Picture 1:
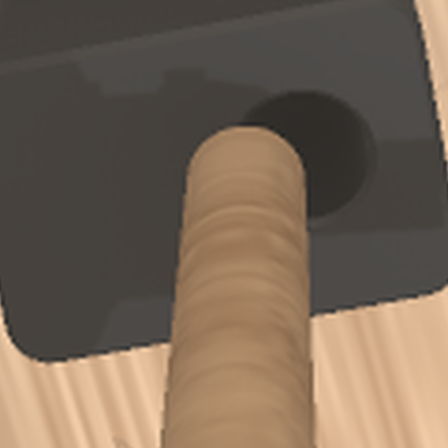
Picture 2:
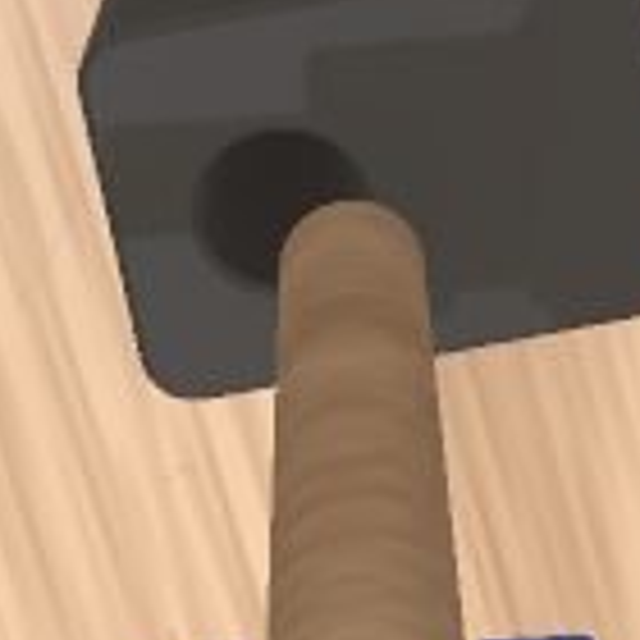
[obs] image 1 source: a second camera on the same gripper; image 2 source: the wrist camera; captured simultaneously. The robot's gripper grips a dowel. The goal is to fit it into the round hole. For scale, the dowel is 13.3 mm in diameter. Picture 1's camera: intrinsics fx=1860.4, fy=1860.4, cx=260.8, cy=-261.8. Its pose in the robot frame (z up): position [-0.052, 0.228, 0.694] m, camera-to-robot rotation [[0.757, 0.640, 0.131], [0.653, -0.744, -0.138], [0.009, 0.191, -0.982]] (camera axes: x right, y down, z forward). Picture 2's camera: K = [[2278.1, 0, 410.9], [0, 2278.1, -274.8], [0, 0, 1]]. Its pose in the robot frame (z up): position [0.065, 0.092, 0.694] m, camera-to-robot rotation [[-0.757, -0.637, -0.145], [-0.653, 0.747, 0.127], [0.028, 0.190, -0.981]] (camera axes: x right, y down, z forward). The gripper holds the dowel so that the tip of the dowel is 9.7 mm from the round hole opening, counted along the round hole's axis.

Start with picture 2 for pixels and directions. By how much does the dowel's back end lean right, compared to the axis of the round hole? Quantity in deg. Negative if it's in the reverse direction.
+0.8
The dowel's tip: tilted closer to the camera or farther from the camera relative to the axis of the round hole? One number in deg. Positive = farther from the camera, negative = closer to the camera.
0.0
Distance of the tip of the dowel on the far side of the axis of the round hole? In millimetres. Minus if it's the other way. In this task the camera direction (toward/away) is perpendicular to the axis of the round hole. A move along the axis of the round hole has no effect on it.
+1.3
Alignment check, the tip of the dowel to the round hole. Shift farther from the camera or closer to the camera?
closer
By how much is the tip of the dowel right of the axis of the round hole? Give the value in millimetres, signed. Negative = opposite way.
+6.8
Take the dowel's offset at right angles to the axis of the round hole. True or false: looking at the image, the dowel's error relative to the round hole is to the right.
True
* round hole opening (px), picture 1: (302, 159)
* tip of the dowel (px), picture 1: (246, 181)
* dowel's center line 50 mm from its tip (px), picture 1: (238, 426)
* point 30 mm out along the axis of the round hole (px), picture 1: (311, 279)
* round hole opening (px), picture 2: (281, 211)
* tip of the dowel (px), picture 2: (351, 268)
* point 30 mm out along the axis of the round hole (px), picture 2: (271, 355)
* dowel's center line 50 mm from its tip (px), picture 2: (363, 567)
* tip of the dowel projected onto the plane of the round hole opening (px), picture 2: (351, 226)
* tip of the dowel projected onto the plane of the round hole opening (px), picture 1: (245, 147)
